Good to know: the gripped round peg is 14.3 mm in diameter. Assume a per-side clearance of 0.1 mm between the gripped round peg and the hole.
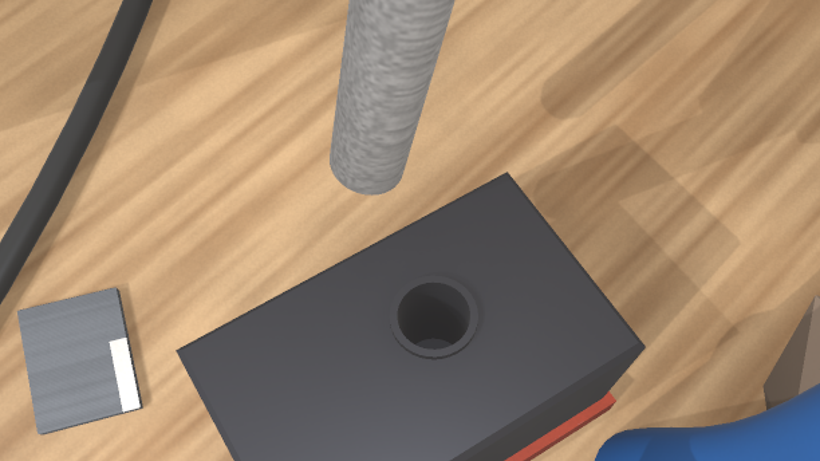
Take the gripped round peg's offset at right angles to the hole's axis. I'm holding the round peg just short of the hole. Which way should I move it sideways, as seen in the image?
Right.
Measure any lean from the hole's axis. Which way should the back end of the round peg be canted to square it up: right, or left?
It should be canted left.
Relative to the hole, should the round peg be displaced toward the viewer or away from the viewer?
Toward the viewer
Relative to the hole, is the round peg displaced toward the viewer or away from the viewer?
Away from the viewer
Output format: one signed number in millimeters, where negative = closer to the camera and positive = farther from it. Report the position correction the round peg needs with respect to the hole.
-27
